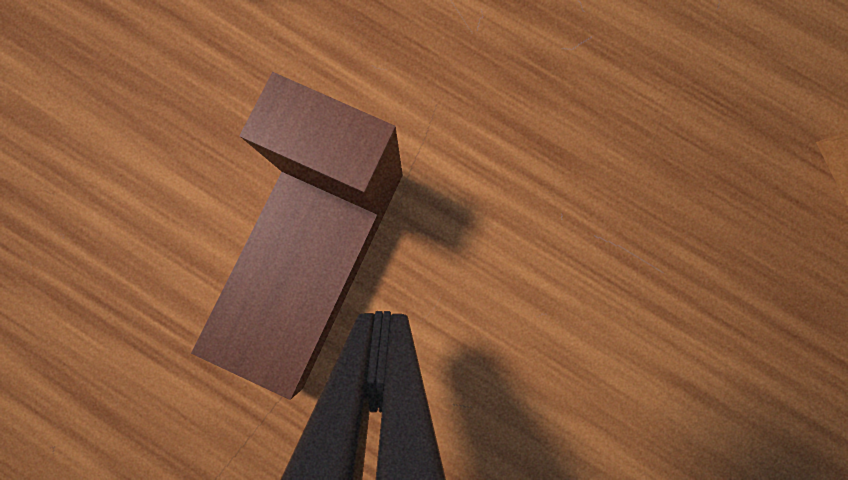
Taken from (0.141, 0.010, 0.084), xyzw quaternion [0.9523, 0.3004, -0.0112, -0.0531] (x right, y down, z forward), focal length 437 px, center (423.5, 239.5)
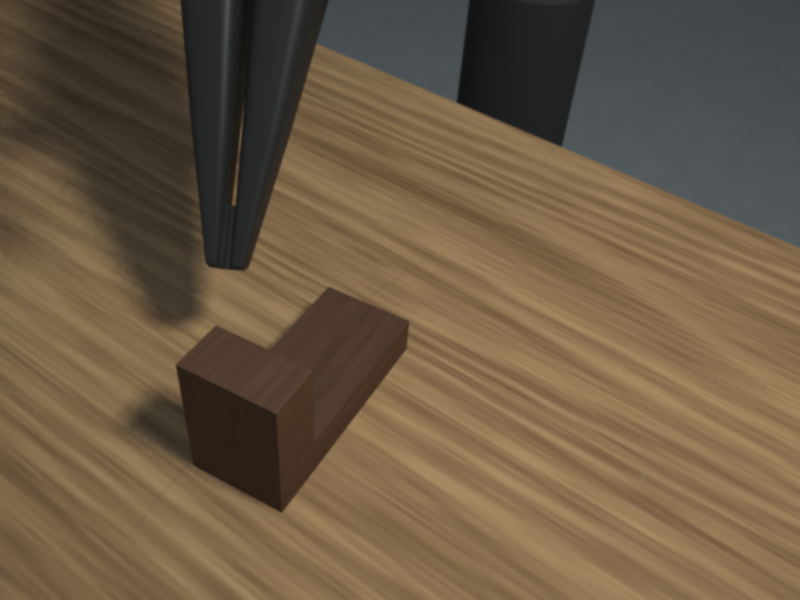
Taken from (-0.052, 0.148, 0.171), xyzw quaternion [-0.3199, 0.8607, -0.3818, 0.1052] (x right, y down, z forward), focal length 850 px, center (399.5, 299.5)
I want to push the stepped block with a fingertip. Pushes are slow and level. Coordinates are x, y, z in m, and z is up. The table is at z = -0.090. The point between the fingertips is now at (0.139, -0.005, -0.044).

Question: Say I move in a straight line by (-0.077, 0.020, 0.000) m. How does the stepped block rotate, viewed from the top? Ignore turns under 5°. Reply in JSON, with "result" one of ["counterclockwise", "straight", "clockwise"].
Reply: {"result": "straight"}

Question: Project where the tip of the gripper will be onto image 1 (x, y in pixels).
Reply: (214, 122)
